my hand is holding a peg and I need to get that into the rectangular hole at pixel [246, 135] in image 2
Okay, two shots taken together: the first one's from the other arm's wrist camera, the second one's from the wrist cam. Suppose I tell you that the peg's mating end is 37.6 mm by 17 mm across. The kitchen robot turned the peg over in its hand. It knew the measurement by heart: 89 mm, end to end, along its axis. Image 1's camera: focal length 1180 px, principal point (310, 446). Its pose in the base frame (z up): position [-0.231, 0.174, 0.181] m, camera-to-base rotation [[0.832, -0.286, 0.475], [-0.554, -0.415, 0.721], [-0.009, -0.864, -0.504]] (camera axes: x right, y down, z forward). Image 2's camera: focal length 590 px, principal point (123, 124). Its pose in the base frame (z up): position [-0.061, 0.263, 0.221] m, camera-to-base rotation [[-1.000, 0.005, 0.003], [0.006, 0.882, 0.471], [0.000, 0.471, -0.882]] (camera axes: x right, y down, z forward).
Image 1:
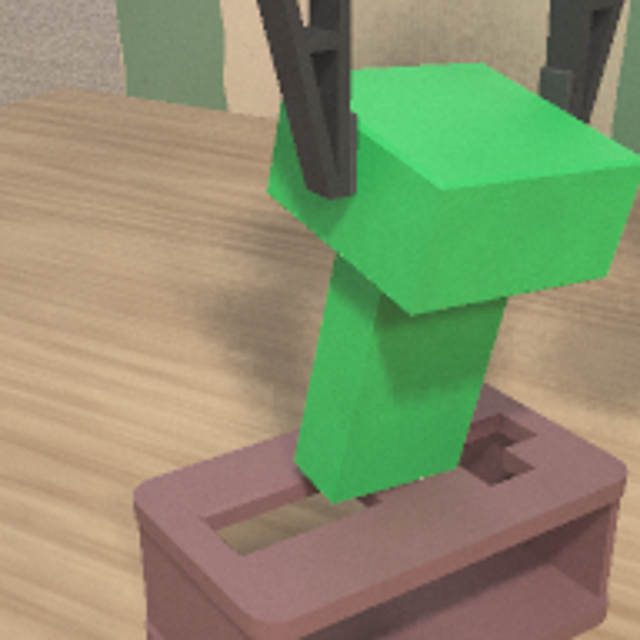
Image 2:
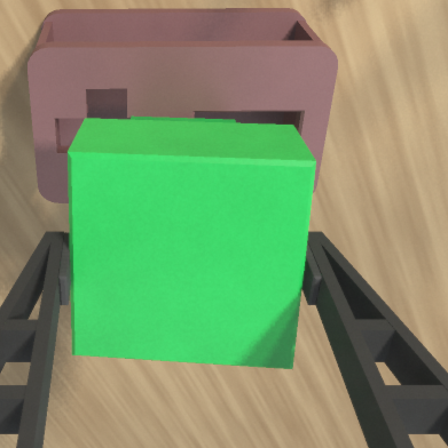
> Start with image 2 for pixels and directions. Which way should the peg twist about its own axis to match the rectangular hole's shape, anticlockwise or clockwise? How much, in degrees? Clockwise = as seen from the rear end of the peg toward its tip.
0°

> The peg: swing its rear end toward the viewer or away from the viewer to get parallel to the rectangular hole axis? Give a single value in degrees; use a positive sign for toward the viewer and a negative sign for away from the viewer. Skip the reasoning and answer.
-12

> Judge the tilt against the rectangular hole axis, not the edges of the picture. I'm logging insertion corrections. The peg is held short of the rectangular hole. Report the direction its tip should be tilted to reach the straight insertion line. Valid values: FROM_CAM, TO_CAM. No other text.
TO_CAM

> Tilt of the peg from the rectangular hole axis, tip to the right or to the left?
right

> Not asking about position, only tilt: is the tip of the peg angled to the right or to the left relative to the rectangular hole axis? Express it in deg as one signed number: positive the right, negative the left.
2

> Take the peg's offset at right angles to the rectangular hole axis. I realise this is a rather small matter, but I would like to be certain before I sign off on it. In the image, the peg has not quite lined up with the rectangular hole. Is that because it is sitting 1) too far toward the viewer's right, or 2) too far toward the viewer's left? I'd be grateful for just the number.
2

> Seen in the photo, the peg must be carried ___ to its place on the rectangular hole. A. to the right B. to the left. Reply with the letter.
A

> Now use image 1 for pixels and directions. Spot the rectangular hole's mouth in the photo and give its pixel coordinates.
(293, 507)

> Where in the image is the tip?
(376, 464)

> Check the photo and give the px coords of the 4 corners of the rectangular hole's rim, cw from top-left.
(201, 515), (339, 466), (383, 499), (242, 553)

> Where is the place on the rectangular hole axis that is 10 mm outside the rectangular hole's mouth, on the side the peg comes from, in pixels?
(292, 471)

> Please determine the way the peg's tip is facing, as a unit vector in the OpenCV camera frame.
[-0.17, 0.79, 0.59]

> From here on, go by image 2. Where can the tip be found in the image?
(181, 139)

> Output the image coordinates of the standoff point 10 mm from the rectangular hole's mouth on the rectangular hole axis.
(251, 148)

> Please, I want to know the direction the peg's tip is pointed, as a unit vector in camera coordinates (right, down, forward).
[0.09, -0.30, 0.95]

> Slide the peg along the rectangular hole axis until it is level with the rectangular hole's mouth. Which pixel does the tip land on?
(181, 135)

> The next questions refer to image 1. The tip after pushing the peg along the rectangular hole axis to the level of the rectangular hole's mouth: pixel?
(376, 476)
